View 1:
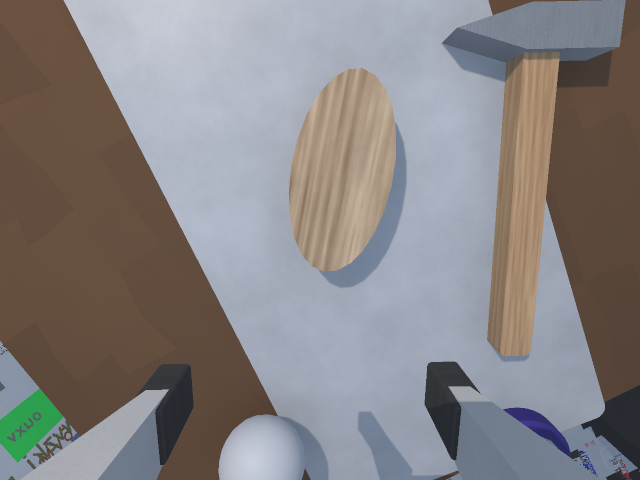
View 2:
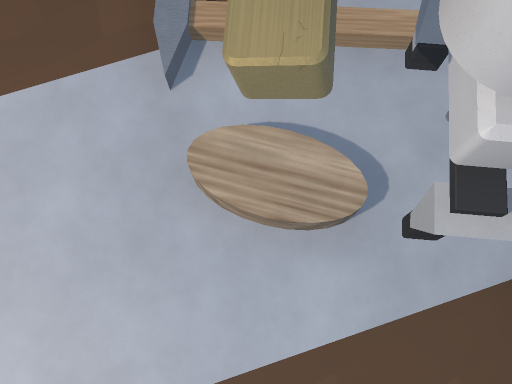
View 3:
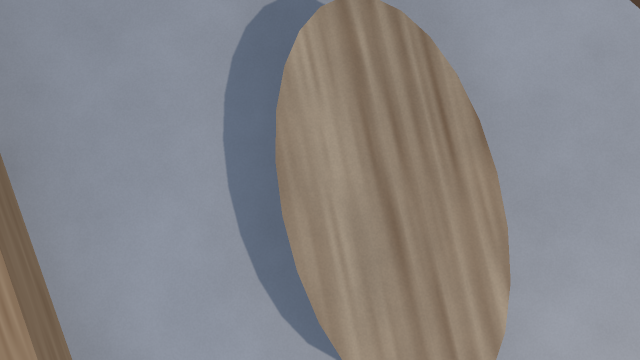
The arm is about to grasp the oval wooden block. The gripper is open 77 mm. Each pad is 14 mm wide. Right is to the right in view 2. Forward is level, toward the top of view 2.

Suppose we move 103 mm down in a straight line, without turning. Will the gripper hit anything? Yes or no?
No
